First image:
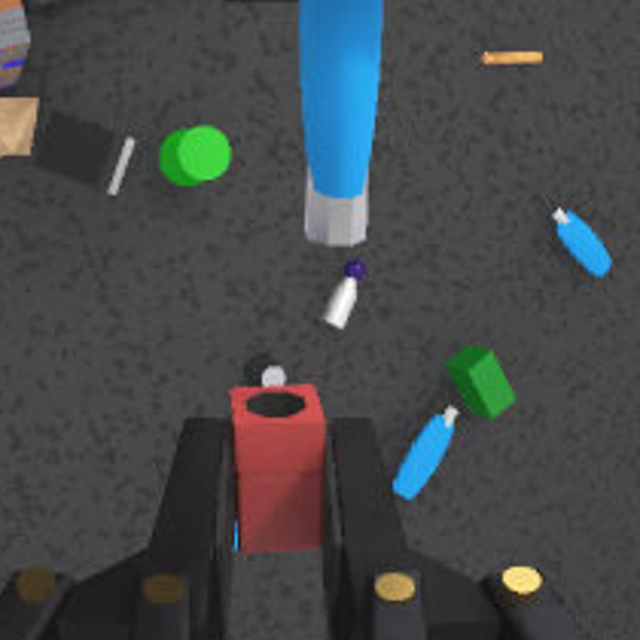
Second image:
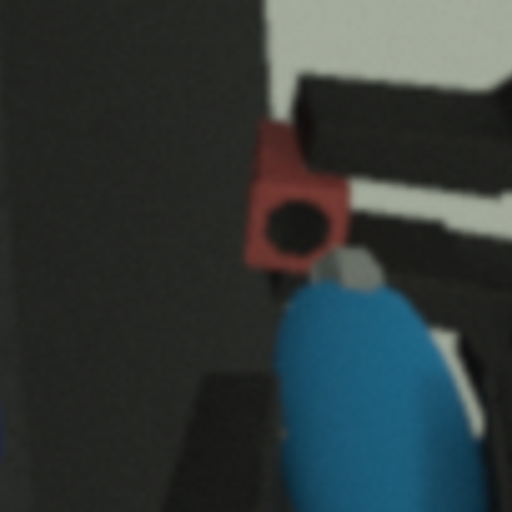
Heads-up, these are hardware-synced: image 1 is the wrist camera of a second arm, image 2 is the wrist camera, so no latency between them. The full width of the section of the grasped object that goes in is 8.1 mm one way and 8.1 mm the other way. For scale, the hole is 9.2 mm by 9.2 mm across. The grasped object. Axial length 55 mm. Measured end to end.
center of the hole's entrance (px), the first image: (275, 404)
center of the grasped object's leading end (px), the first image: (335, 237)
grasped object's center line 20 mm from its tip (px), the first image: (338, 94)
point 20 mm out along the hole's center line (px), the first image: (274, 280)
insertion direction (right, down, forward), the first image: [0.01, 0.97, 0.25]
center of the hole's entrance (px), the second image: (297, 228)
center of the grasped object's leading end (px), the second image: (343, 276)
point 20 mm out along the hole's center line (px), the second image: (298, 300)
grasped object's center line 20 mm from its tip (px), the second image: (362, 366)
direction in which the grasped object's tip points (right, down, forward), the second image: [-0.14, -0.36, 0.92]
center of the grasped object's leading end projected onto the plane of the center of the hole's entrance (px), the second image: (336, 179)
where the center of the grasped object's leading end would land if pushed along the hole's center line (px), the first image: (332, 413)

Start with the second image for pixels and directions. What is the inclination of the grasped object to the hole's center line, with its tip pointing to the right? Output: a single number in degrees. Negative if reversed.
-3

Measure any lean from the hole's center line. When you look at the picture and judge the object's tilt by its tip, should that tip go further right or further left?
The tip should go further right.

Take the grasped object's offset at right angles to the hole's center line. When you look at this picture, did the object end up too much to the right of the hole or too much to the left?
right

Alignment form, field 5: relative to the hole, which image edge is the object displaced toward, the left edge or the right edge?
Right edge

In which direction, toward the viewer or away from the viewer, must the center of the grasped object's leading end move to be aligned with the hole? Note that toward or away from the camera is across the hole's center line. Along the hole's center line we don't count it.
away

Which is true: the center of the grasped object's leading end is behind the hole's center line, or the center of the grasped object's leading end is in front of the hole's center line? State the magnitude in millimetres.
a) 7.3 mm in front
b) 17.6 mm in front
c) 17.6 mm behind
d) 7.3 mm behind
a

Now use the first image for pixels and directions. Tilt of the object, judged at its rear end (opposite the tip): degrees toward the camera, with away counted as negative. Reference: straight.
3°

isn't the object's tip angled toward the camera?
no

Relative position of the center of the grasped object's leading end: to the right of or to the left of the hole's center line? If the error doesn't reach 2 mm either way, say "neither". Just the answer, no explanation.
right
